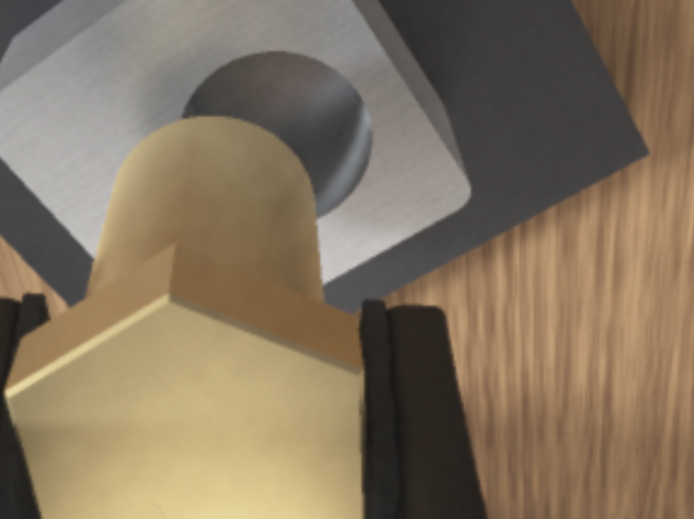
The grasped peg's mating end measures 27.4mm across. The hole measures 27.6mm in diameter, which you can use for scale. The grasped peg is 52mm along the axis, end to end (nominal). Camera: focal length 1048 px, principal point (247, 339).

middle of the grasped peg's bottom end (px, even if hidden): (213, 206)
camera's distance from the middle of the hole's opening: 15.1 cm
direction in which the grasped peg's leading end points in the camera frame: [0.01, -0.57, 0.82]
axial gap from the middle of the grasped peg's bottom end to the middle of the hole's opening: 12 mm
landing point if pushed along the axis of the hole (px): (216, 166)
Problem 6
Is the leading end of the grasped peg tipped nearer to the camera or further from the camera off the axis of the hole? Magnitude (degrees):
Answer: 2 deg further
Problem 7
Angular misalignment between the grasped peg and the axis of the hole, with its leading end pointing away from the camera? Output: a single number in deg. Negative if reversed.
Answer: 2
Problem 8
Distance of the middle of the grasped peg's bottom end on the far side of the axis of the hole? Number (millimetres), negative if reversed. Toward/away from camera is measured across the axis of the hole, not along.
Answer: 4
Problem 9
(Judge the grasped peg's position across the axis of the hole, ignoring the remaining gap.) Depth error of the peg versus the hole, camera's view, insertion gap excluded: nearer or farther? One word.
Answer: farther
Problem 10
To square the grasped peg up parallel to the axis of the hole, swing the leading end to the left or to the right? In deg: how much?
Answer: 0 deg
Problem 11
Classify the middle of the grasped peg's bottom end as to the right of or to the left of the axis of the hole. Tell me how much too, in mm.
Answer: 8 mm left
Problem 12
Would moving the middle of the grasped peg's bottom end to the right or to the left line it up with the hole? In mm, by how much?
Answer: 8 mm right
